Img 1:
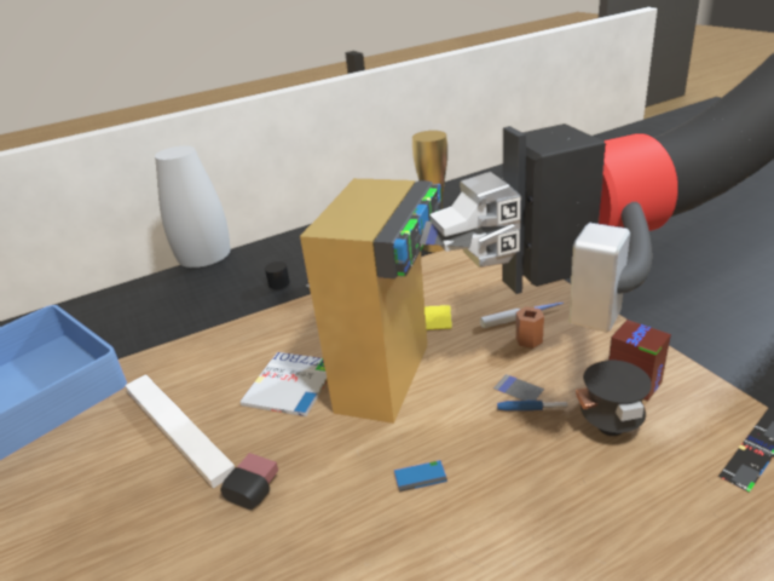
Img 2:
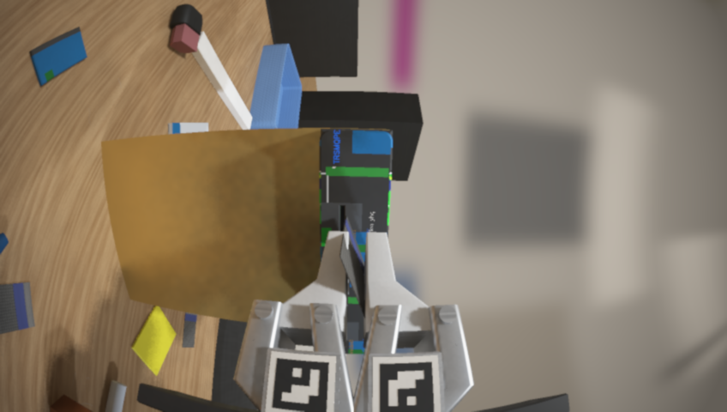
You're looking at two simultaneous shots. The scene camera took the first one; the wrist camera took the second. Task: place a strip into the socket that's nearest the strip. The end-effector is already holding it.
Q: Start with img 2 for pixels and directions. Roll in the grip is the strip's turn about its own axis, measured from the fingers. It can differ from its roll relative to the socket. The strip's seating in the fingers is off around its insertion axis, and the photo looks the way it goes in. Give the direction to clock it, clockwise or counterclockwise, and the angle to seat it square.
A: clockwise, 20°

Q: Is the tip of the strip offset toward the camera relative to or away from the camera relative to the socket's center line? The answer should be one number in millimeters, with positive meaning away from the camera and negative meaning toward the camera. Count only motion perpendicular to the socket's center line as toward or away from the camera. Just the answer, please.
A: +1

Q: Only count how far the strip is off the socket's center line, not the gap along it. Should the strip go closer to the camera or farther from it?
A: Closer

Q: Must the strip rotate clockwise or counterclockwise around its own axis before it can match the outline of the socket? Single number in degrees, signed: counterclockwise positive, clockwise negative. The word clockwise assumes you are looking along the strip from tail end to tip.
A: -20

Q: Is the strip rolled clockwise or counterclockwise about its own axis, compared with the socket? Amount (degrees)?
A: counterclockwise, 20°
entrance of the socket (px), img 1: (420, 240)
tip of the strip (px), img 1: (423, 232)
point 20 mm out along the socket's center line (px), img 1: (449, 242)
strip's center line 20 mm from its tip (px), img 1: (452, 234)
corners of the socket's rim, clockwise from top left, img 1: (424, 231), (424, 233), (416, 248), (416, 246)
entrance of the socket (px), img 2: (342, 234)
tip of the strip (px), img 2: (355, 241)
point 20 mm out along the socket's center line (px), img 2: (338, 257)
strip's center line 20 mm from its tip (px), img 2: (354, 266)
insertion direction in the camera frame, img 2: [0.01, -0.24, 0.97]
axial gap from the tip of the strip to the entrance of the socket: 2 mm
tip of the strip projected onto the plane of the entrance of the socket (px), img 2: (355, 239)
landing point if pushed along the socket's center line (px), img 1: (420, 232)
